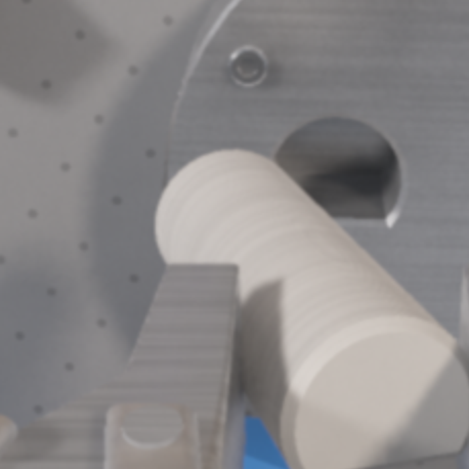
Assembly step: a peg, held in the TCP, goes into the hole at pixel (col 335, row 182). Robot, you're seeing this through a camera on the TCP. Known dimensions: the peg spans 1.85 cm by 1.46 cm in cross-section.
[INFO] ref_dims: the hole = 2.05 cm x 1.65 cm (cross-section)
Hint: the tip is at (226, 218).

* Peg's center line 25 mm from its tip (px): (280, 287)
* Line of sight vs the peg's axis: 22.5°
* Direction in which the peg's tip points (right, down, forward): [-0.30, -0.25, 0.92]
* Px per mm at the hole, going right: 6.5
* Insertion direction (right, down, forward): [-0.01, -0.31, 0.95]
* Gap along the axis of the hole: 38 mm
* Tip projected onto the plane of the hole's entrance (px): (239, 130)
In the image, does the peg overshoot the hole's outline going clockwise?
No.
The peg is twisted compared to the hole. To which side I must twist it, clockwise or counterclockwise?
Clockwise
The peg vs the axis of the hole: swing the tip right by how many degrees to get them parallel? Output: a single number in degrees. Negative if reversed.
16.6
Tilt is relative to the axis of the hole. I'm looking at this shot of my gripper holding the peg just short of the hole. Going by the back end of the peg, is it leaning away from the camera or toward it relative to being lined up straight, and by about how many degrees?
Toward the camera, 3.2°
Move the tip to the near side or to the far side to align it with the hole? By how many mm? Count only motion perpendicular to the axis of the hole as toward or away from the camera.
8 mm to the far side
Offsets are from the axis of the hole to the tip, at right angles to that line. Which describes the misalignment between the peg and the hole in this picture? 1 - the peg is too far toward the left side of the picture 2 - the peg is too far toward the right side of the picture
1
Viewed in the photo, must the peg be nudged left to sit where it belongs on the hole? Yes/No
No
